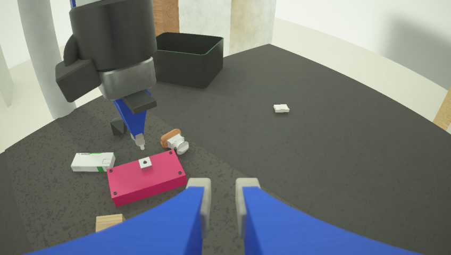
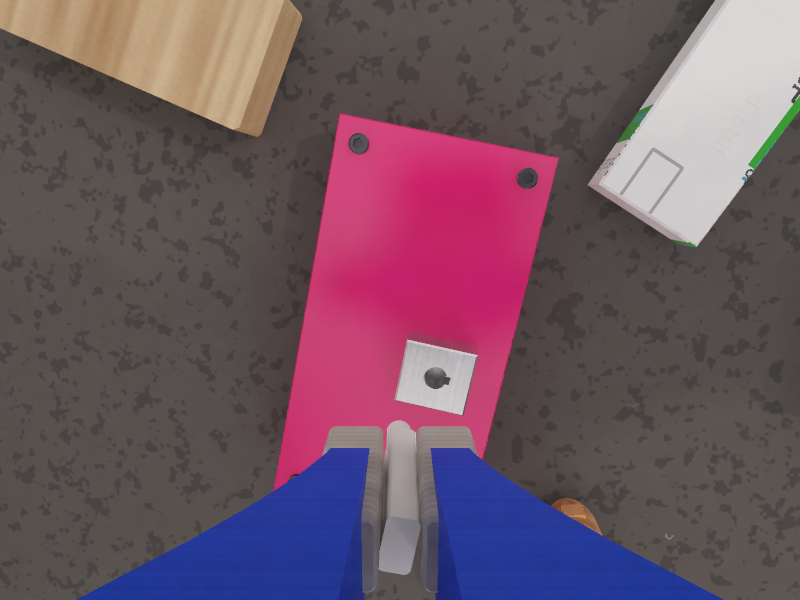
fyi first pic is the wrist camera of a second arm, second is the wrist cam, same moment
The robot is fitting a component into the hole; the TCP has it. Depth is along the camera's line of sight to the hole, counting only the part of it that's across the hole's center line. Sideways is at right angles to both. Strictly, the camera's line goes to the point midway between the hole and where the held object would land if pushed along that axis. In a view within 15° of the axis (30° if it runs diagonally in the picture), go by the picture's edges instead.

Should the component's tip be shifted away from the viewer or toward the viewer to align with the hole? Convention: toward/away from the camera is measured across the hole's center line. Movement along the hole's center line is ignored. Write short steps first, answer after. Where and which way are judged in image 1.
Image 1: tip at [142, 148], hole at [145, 162]
Image 2: tip at [399, 431], hole at [435, 378]
Let g be the gap along the axis, d the offset away from image 1's camera, and s the offset to the right in image 1
s ≈ 1.8 mm
In image 1 it looks 15.3 mm out along the axis: 0.7 g + 0.71 d = 15.3
In image 2 it looks -5.4 mm across the axis (right is positive): 0.99 d - 0.15 s = -5.4
Solving: g = 27.1 mm, d = -5.2 mm
So: away
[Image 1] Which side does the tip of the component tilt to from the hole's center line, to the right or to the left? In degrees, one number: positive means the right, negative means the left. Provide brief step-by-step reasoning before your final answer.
Tip at [142, 148]
10 mm back along its center line: [140, 141]
If it were straight, that would be at [141, 142]
The difference has a component of 0.1 px to the left
At about 0.89 px/mm, that's 0.1 / 0.89 = 0.1 mm
Its tail end leans asin(0.1 / 10) = 1° that way, so its tip points to the right
So: 1
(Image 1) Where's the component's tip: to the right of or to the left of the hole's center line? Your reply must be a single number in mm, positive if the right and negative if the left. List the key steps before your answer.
Tip at [142, 148], hole at [145, 162]
Gap along the axis ≈ 27.2 mm
Pushed straight in, it lands at [147, 164]
Its miss has a component of 1.5 px to the right
Scale that way ≈ 0.81 px/mm
Offset = 1.5 / 0.81 = 1.9 mm
So: 1.9
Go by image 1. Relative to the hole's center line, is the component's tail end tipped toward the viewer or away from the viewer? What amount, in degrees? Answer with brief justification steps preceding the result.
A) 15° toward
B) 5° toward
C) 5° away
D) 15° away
Tip at [142, 148]
10 mm back along its center line: [140, 141]
If it were straight, that would be at [141, 142]
The difference has a component of 0.5 px away from the viewer
At about 0.59 px/mm, that's 0.5 / 0.59 = 0.8 mm
Its tail end leans asin(0.8 / 10) = 5° that way, so its tip points toward the viewer
So: C
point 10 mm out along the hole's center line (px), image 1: [143, 156]
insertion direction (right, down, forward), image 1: [-0.03, 0.78, 0.63]
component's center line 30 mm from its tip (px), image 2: [398, 537]
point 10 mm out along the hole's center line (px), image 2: [434, 394]
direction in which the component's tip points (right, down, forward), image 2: [0.00, -0.19, 0.98]
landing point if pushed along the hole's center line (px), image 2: [410, 381]
